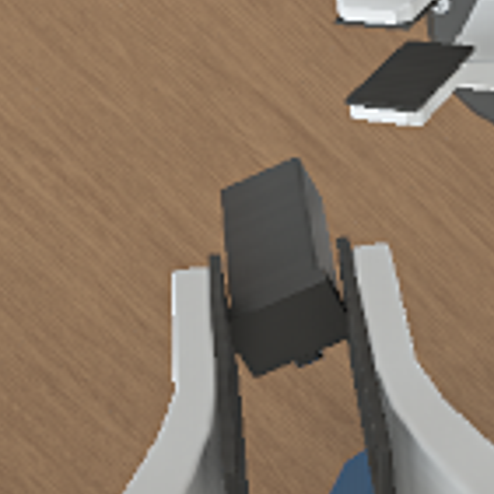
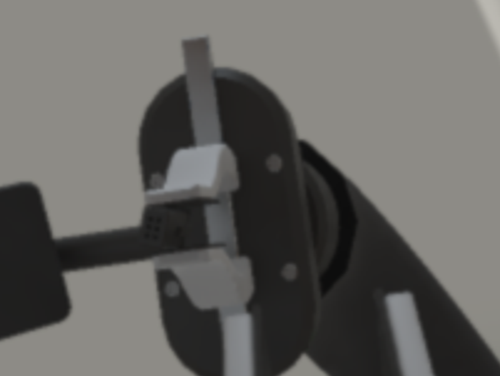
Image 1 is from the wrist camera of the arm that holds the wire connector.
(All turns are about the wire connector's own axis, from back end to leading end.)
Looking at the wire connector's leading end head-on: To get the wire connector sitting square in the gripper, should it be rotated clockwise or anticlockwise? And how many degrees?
19 deg anticlockwise
